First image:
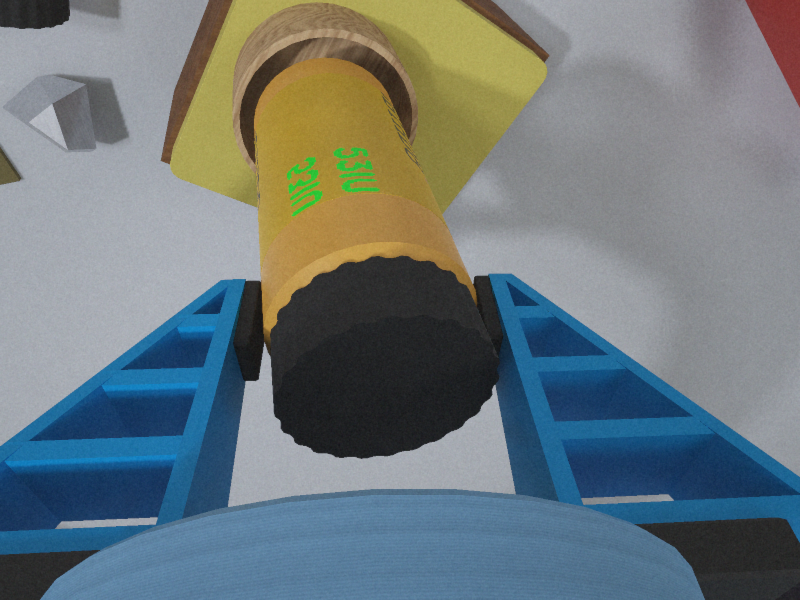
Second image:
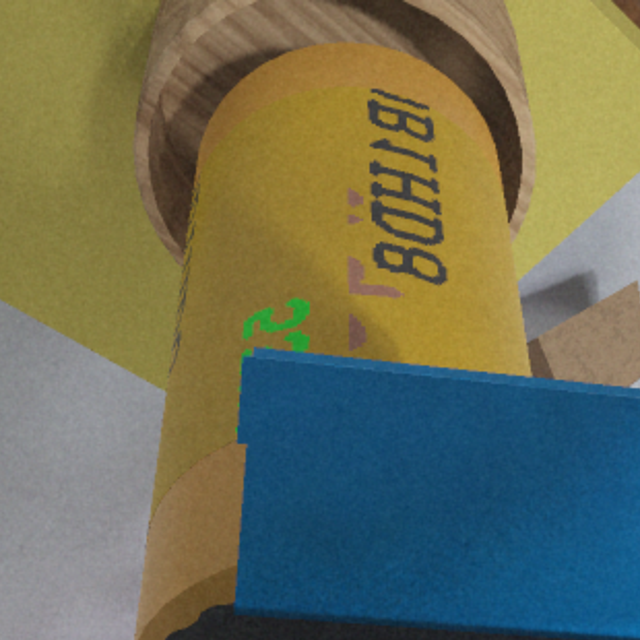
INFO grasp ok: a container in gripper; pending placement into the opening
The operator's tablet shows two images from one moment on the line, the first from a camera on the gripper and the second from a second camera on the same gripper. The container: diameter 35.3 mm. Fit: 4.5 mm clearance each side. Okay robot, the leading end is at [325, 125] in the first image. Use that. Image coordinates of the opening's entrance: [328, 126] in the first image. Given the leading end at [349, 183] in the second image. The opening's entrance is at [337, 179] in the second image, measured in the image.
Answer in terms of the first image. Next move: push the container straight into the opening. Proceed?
Yes. It's lined up and straight, so slide it straight in.
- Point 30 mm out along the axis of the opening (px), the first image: [344, 189]
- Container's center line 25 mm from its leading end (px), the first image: [338, 177]
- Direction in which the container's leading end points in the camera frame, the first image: [-0.21, -0.68, 0.70]
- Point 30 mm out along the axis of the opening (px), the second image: [336, 343]
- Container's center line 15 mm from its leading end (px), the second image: [350, 260]
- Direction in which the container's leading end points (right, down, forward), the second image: [-0.04, -0.79, 0.61]
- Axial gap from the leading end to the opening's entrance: 2 mm
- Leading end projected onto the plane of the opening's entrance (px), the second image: [349, 173]
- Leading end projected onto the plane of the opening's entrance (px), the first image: [324, 121]
